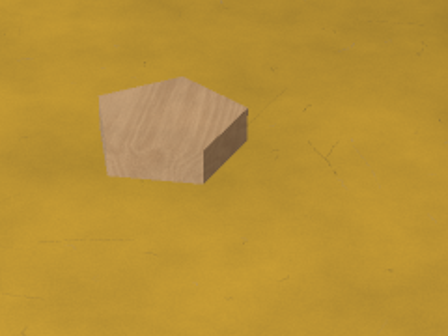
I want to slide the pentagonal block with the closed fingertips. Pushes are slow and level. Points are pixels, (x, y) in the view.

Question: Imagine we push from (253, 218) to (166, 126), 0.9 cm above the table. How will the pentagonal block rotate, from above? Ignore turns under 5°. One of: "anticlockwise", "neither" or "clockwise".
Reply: neither
